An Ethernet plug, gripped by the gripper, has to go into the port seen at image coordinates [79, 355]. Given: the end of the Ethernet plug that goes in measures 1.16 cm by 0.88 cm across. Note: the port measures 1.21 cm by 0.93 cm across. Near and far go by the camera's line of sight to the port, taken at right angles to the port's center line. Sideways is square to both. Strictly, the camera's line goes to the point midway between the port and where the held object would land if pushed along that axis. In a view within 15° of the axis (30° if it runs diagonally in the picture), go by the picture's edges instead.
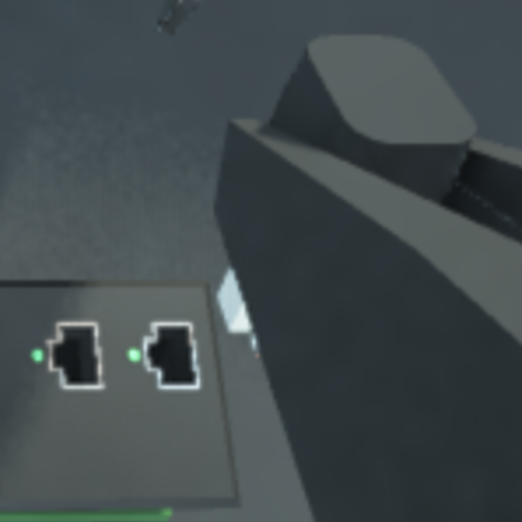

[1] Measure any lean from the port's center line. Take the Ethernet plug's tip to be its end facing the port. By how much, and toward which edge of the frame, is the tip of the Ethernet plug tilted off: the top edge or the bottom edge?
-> 22° toward the bottom edge

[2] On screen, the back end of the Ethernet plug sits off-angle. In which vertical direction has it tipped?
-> Up

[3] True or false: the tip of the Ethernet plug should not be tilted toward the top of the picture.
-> False

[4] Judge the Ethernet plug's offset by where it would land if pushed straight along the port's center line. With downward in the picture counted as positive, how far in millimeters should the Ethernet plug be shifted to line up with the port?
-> -9 mm

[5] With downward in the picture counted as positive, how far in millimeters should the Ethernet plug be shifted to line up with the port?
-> -9 mm
